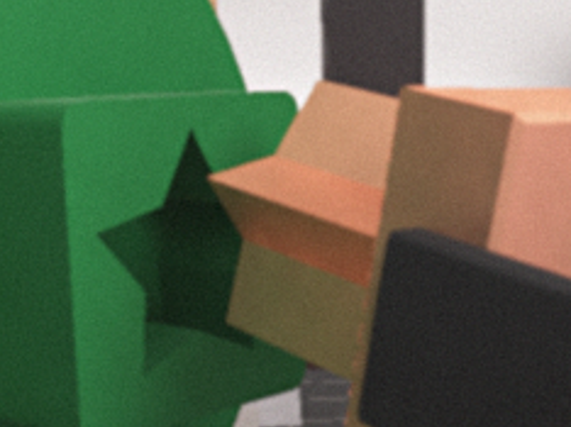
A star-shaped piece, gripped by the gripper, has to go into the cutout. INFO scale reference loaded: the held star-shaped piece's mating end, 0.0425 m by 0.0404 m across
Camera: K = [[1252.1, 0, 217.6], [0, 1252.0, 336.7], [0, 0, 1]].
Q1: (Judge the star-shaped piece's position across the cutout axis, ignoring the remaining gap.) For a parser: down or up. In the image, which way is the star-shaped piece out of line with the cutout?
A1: up
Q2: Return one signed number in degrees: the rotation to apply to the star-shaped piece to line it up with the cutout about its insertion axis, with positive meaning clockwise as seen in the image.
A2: -2
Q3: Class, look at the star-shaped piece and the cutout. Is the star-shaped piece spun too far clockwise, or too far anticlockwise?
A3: clockwise
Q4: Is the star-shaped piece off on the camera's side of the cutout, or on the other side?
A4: the other side
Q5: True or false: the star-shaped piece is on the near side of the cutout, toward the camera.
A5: False
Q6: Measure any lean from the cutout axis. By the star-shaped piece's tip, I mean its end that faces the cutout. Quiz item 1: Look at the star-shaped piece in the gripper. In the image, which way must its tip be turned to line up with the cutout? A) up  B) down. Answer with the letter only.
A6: B
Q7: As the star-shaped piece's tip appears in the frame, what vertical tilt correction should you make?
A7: Tip tilted down
